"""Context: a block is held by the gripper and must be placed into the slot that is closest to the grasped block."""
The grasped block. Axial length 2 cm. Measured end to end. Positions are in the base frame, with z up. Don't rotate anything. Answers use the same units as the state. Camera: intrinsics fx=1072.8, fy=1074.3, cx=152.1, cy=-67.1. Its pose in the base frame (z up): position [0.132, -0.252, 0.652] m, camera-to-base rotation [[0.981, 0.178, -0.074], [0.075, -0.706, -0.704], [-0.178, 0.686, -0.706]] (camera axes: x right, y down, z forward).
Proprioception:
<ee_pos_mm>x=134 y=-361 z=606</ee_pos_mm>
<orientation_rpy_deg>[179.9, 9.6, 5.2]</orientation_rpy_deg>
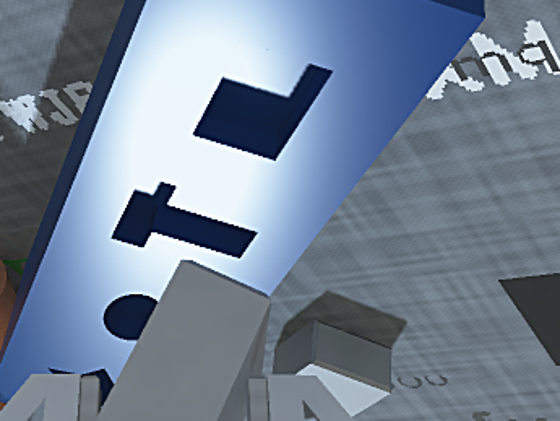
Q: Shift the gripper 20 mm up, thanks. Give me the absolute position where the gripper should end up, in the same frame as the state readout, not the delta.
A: x=134 y=-361 z=626
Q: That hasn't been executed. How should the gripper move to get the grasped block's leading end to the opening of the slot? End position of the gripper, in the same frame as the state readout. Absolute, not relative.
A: x=134 y=-360 z=579
